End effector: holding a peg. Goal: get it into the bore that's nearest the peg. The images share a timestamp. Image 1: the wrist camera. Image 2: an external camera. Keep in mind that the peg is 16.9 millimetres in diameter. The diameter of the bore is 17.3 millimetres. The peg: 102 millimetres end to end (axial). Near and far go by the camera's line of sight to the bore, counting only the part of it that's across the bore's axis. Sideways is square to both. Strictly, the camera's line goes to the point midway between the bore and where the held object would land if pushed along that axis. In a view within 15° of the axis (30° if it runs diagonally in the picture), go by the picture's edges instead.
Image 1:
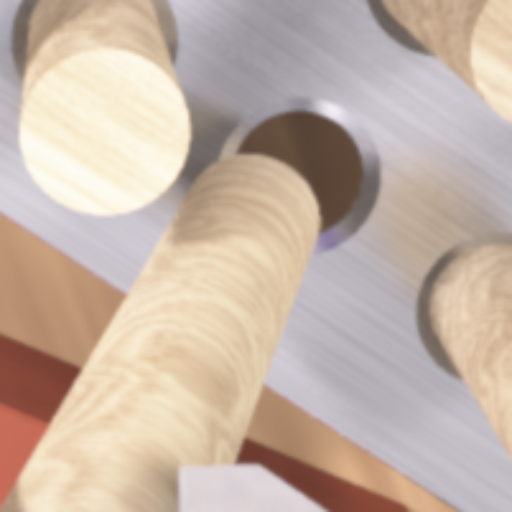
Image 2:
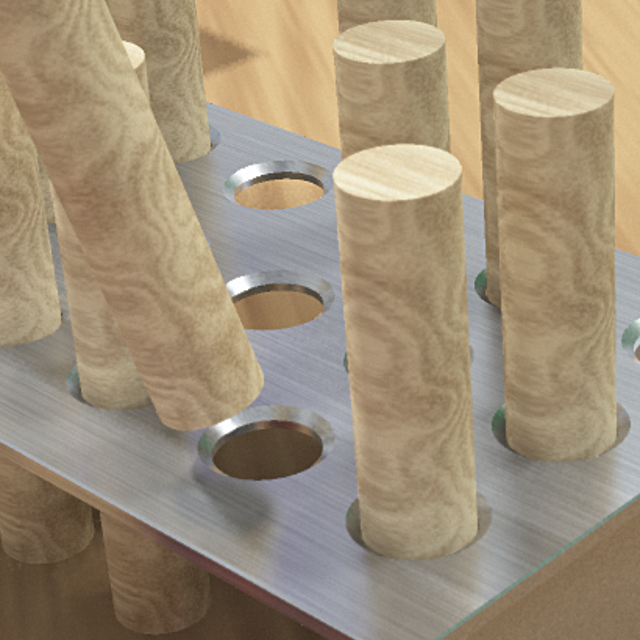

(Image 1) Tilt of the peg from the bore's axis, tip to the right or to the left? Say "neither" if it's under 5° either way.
Right

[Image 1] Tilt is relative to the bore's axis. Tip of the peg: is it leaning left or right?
Right.

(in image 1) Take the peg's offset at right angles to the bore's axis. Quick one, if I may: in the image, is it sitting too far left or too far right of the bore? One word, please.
left

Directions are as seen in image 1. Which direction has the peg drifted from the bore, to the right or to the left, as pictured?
It has drifted to the left.
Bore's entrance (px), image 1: (299, 177)
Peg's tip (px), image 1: (251, 218)
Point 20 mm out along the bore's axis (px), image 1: (319, 216)
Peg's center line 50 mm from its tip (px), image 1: (176, 375)
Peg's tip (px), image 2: (211, 395)
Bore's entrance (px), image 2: (266, 441)
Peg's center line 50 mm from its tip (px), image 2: (85, 111)
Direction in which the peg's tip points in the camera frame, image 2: [0.31, 0.81, 0.50]
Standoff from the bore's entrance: 10 mm
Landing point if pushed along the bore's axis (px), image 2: (217, 450)
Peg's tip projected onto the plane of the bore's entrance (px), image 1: (244, 199)
